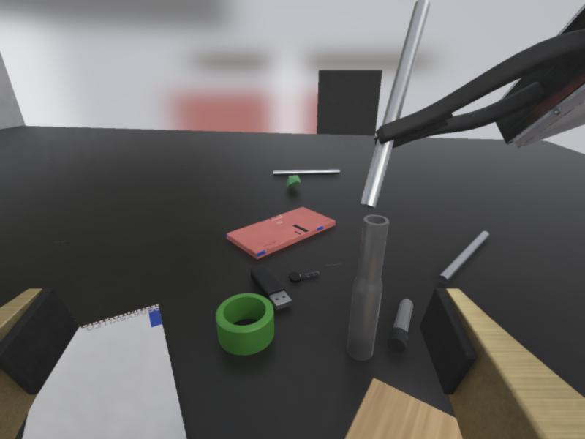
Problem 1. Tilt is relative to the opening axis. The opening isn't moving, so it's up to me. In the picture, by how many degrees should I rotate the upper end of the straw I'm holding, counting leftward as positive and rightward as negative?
8°

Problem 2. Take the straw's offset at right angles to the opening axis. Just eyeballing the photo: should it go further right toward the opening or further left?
It should go further right.

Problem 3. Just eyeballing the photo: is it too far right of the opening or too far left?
It's too far left.

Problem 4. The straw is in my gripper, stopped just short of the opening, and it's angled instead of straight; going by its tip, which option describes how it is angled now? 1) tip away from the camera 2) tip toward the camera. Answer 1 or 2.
2

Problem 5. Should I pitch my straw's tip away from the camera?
Yes.
